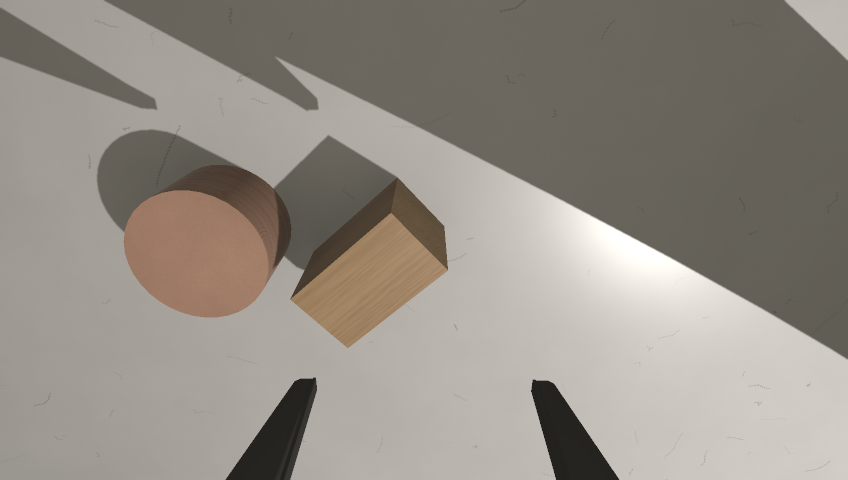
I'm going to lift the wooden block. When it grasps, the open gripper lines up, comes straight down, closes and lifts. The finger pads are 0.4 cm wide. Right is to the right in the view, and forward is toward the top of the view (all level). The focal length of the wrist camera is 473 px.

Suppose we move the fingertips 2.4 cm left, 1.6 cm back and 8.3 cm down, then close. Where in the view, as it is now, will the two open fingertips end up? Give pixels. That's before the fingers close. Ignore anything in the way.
[305, 285] and [439, 286]

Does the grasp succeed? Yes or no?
No
